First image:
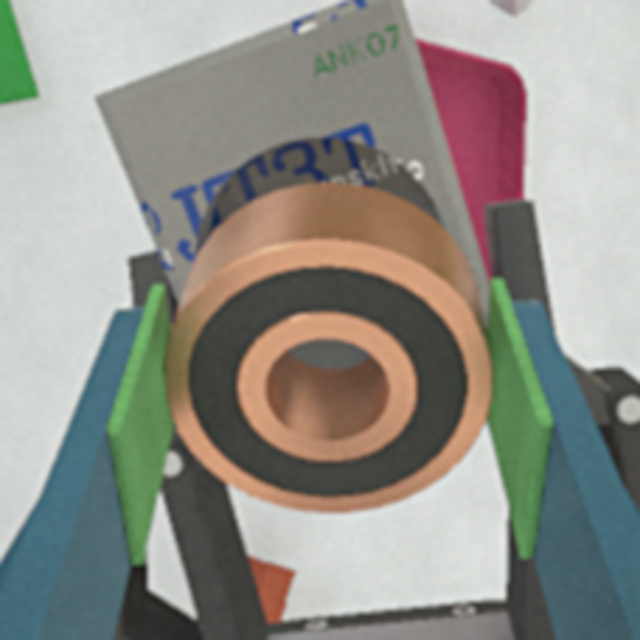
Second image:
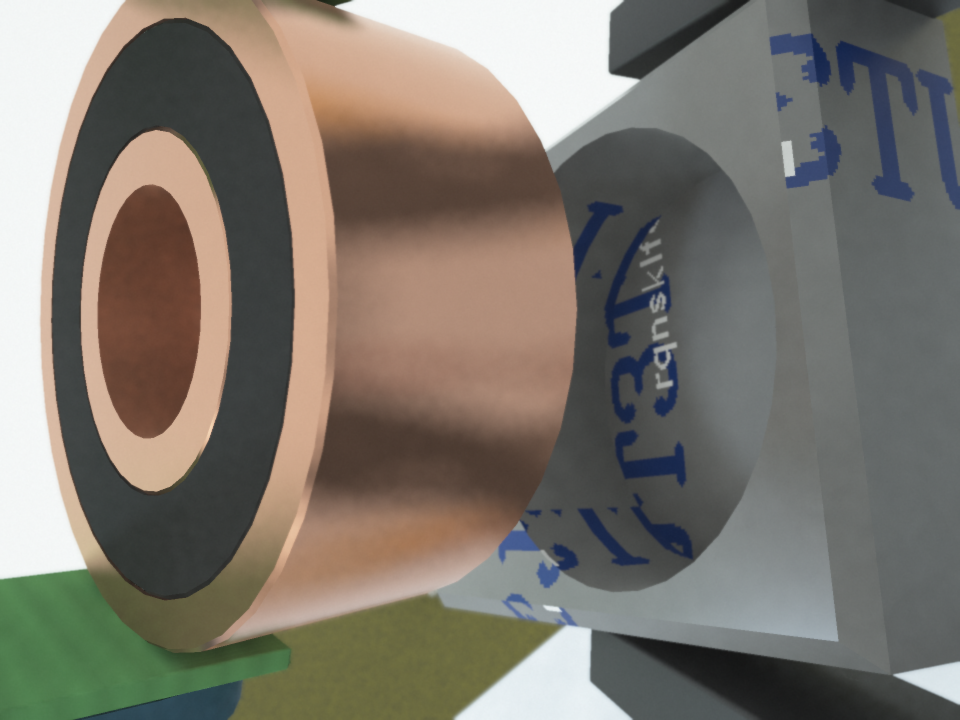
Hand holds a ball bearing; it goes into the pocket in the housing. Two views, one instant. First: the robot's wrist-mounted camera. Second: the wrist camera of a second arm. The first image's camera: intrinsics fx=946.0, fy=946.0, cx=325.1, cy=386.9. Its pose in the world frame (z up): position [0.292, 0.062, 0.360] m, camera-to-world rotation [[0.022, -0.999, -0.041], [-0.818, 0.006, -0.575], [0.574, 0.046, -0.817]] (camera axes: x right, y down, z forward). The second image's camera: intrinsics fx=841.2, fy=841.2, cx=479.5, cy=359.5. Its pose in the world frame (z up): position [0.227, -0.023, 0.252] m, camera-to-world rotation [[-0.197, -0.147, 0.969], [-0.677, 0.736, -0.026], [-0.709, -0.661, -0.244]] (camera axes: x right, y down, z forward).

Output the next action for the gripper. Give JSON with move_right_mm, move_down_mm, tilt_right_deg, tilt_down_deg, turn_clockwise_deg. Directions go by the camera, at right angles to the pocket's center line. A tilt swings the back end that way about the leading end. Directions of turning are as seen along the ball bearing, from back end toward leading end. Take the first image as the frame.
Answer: {"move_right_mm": -2.1, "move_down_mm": -2.6, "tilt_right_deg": 1, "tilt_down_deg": -15, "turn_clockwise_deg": 0}

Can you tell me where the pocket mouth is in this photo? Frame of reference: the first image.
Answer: (322, 269)

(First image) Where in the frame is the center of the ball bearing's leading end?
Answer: (331, 322)

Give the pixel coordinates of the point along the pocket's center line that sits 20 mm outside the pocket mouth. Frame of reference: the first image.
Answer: (318, 296)

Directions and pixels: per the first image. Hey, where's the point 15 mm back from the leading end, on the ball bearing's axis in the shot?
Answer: (328, 378)

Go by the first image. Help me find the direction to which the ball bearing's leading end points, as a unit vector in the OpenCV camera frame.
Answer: [0.04, -0.57, 0.82]

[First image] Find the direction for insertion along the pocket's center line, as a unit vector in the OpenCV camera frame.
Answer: [0.02, -0.33, 0.94]

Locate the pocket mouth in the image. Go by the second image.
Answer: (597, 358)

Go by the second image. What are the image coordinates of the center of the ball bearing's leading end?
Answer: (365, 320)

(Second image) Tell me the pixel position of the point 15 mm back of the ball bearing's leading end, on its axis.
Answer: (190, 313)

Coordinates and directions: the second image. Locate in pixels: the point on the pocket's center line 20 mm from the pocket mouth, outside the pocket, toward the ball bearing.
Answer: (414, 345)

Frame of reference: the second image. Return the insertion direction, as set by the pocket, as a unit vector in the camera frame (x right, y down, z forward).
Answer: [0.87, 0.06, 0.48]

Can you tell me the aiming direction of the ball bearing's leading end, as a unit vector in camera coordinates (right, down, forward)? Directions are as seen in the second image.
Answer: [0.72, 0.00, 0.69]

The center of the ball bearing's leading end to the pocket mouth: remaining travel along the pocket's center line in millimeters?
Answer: 25.8 mm

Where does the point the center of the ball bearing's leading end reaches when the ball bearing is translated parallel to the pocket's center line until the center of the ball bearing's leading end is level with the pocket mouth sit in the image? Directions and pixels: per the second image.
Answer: (616, 341)

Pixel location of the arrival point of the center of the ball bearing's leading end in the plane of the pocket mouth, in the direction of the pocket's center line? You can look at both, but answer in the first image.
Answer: (334, 284)

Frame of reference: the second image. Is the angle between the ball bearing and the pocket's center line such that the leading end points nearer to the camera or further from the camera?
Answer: Further

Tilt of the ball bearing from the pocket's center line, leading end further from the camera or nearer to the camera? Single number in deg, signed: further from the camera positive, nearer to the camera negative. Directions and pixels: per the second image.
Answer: +15
